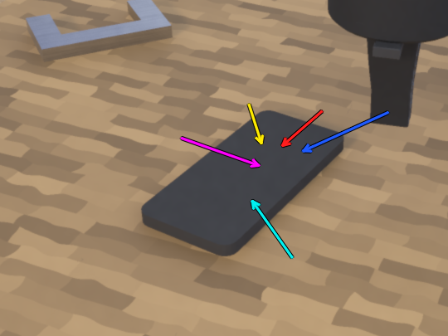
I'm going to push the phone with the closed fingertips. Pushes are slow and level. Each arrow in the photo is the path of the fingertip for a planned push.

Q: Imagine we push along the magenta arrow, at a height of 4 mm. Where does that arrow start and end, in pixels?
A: From (181, 138) to (258, 165)

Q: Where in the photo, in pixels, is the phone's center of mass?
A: (248, 176)

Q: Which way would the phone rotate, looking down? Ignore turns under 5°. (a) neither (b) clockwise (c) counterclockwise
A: b
